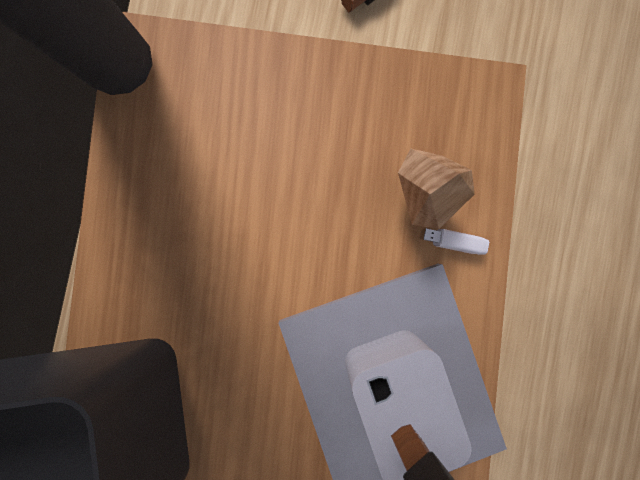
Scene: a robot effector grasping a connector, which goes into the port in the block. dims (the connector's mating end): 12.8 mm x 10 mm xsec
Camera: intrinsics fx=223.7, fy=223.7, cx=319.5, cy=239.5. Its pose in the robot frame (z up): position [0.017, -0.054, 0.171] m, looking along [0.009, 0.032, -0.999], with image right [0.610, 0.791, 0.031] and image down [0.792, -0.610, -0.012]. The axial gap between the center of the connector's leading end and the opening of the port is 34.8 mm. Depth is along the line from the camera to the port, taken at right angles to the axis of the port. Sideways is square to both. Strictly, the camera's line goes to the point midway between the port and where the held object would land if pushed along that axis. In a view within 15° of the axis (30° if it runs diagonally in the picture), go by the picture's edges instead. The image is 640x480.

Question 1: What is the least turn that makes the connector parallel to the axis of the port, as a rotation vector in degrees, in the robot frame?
[2, -1, 0]

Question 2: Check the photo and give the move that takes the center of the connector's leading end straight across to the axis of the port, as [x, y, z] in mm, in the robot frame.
[-0.6, -1.6, 0.0]

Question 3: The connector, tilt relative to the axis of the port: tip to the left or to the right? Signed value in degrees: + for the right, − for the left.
-2

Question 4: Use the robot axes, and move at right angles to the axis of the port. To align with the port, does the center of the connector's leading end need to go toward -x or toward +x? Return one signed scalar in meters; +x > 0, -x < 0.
-0.0006

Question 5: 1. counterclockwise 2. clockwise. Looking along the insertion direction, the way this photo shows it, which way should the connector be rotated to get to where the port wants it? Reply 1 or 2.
2

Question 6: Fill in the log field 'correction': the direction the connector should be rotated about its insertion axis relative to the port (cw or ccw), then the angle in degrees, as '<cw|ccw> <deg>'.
cw 19
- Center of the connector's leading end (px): [407, 438]
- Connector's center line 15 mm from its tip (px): [425, 472]
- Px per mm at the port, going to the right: 1.7
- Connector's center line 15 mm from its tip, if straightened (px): [424, 473]
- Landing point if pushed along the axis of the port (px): [383, 388]
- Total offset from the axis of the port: 0.0017 m
